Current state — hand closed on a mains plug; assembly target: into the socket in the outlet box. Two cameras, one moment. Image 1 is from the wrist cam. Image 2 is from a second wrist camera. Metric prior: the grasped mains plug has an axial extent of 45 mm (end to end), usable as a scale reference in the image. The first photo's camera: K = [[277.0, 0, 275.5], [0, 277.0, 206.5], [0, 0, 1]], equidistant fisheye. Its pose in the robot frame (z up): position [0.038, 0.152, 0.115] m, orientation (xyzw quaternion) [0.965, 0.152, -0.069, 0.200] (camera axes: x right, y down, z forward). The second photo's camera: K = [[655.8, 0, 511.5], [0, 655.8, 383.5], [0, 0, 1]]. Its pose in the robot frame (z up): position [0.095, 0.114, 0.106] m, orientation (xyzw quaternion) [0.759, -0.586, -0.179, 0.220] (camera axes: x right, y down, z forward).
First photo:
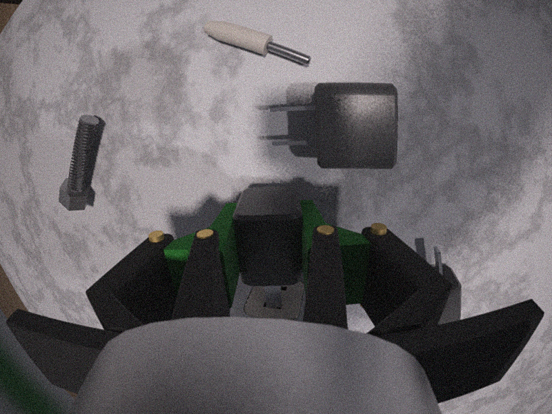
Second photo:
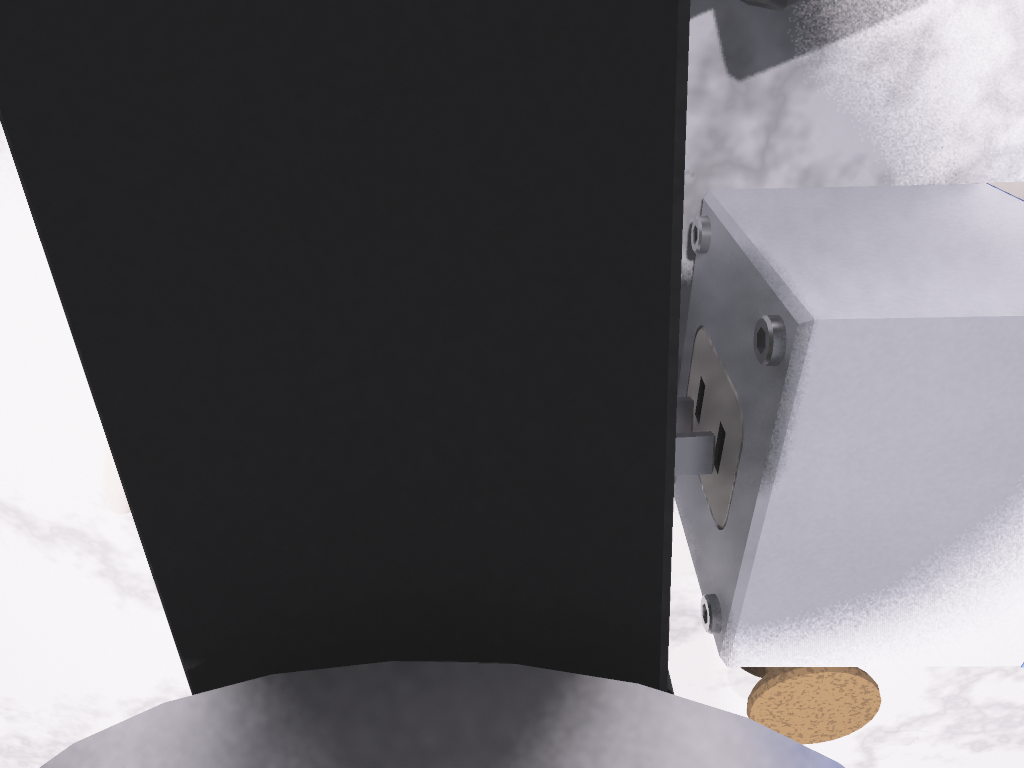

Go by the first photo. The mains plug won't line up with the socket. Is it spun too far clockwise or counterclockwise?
It's spun 10.6° too far counterclockwise.

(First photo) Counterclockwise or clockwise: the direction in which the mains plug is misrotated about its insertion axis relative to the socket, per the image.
counterclockwise

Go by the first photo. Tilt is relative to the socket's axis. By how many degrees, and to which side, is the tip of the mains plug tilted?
2.4° to the right

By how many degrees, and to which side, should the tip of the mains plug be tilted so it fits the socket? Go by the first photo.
2.4° to the left

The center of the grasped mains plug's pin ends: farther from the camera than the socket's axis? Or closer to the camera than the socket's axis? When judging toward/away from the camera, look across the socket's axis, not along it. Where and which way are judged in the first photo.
closer

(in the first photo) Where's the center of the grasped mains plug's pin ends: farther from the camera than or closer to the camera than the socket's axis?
closer
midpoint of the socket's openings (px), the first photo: (275, 296)
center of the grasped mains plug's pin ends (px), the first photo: (274, 297)
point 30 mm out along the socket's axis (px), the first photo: (275, 237)
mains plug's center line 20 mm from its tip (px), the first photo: (271, 258)
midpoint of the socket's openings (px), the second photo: (709, 423)
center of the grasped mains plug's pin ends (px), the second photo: (702, 433)
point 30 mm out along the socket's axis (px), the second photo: (520, 425)
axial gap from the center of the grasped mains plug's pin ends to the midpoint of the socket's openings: 1.6 mm
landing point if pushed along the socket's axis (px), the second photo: (712, 432)
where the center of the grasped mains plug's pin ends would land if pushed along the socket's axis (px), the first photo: (274, 299)
